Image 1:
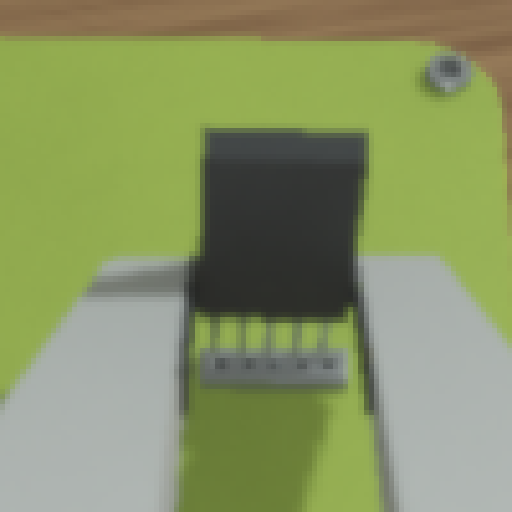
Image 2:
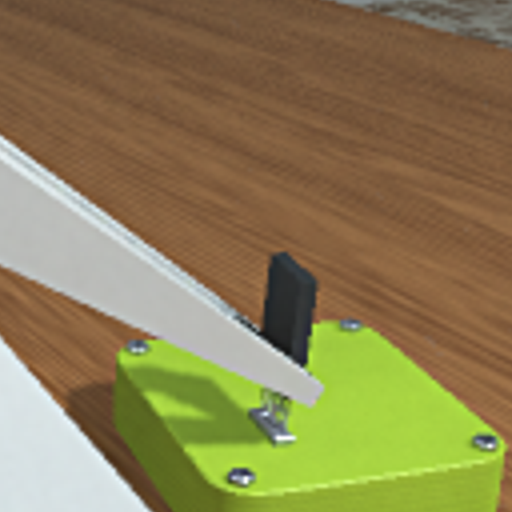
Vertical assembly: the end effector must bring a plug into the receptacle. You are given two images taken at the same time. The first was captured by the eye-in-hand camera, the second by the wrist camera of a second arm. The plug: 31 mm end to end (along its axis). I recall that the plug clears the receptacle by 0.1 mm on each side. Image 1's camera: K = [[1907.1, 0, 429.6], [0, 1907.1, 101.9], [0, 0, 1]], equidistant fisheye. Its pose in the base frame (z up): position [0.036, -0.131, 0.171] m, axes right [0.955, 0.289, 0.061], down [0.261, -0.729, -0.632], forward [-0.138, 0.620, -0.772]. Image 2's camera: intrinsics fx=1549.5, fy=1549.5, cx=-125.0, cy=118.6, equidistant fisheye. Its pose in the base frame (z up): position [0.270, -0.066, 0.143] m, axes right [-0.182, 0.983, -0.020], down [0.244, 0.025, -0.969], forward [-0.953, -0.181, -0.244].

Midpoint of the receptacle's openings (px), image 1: (274,363)
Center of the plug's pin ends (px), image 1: (267,353)
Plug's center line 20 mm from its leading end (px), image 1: (278,224)
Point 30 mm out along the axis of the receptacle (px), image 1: (272,171)
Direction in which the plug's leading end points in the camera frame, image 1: [-0.11, 0.66, 0.74]
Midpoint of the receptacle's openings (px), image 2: (270,421)
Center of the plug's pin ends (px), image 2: (273,417)
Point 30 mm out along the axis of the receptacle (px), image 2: (281,271)
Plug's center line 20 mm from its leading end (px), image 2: (287,320)
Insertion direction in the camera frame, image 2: [0.02, 0.97, 0.24]
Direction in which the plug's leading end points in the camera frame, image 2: [-0.03, 0.96, 0.29]
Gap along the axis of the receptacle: 0.5 mm
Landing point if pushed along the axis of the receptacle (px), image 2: (273,419)
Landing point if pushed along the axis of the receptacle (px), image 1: (267,356)
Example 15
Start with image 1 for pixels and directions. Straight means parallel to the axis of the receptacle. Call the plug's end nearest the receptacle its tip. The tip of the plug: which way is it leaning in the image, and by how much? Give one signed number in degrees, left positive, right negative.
3.1°
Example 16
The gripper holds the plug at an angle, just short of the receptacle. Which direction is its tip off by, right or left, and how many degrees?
Left, 3.1 degrees
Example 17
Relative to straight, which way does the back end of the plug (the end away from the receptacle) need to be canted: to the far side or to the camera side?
Camera side
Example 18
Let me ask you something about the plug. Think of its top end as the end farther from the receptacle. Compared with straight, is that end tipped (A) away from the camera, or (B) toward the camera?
A
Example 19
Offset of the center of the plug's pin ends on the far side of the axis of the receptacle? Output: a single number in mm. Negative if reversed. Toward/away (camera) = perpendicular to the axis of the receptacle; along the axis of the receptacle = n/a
0.8
